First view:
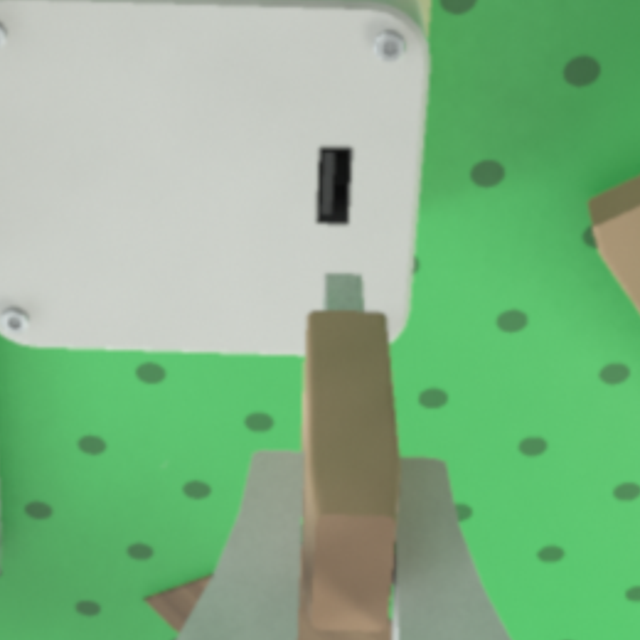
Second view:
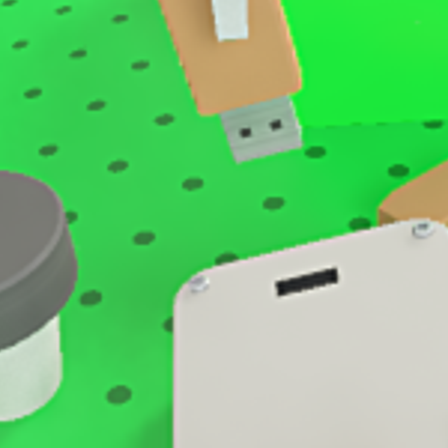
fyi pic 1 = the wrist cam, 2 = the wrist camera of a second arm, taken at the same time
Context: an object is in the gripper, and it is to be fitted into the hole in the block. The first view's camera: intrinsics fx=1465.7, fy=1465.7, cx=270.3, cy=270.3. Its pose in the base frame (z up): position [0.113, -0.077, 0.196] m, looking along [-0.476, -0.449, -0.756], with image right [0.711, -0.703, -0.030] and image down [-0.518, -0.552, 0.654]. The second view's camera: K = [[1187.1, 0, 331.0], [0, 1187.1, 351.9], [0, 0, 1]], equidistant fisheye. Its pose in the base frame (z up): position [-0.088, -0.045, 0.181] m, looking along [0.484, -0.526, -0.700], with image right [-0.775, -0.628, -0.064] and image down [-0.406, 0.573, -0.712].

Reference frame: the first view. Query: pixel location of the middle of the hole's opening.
[334, 186]
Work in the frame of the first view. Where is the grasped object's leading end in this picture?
[340, 315]
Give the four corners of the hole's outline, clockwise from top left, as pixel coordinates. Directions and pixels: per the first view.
[318, 146], [353, 147], [349, 225], [315, 224]
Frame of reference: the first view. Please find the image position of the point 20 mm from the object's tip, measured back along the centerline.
[345, 415]
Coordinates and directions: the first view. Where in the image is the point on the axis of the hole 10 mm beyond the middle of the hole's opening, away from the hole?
[334, 221]
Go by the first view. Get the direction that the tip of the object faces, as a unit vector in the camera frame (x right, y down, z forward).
[0.02, -0.52, 0.85]
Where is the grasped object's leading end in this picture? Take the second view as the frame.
[268, 148]
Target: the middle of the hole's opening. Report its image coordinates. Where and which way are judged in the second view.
[306, 282]
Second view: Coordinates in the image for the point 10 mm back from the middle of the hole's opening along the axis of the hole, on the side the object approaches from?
[293, 242]
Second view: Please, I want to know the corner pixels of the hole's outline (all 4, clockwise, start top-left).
[274, 281], [337, 266], [339, 282], [276, 297]
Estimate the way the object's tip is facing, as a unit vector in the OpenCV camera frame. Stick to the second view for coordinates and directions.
[0.23, 0.69, 0.69]
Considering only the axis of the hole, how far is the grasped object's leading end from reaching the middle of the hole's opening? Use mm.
31.0 mm
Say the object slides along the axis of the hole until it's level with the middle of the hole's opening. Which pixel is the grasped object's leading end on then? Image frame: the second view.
[311, 279]
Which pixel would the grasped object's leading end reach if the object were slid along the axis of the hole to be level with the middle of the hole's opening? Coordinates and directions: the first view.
[337, 192]
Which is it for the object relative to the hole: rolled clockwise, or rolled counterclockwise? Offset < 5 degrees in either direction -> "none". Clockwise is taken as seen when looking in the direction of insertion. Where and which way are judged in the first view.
none
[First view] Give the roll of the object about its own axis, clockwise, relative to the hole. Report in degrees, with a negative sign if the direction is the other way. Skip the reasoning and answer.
0.0
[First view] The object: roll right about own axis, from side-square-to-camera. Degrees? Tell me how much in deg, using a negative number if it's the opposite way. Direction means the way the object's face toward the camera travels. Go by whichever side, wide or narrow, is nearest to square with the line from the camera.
4.7
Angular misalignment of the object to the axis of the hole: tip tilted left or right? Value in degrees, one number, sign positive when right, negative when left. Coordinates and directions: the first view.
-0.6
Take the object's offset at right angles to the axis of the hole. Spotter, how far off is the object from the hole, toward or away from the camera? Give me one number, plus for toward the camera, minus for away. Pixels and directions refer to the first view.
-1.0 mm
